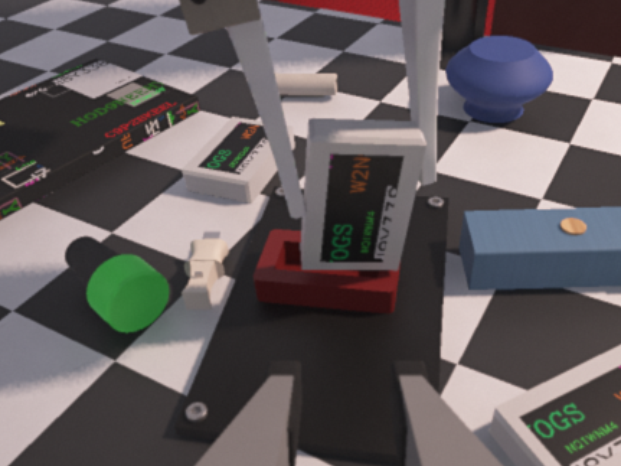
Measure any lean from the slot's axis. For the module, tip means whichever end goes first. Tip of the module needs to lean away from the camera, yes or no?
No

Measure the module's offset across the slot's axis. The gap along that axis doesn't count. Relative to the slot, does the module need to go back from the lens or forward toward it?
Back from the lens, 5.8 mm.

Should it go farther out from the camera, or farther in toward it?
Farther out from the camera, 5.8 mm.

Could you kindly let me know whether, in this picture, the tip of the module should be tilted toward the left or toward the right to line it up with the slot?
The tip should be tilted toward the right.

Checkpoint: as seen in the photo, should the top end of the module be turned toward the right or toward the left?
left

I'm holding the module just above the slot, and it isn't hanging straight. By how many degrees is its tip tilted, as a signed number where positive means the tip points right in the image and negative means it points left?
-7°

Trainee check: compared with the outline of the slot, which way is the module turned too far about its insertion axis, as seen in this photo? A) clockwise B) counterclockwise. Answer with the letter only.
B

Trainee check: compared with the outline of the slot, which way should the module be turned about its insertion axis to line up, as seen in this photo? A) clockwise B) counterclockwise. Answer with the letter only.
A

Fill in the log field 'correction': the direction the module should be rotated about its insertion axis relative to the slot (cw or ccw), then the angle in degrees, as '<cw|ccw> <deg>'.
cw 14

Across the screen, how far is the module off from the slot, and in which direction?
6.8 mm to the right

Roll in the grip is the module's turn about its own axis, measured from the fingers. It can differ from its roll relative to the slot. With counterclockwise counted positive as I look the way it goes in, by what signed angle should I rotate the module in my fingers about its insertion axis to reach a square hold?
9°

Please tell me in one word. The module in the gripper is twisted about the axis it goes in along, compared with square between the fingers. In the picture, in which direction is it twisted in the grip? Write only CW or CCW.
CW
